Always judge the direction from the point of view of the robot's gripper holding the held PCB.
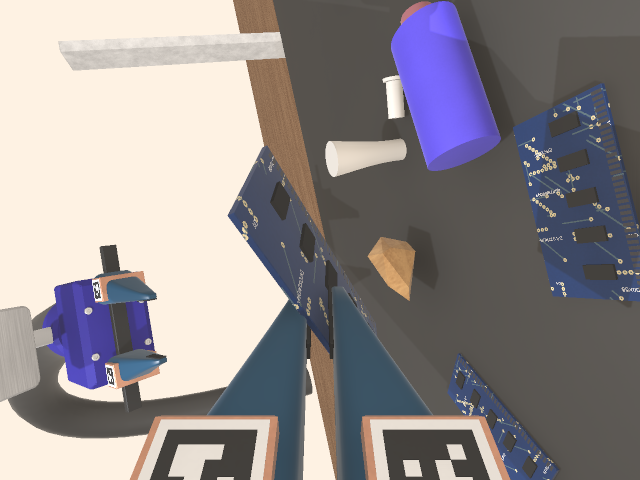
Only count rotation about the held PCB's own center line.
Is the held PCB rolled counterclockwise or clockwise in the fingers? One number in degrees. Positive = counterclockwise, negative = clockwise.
28
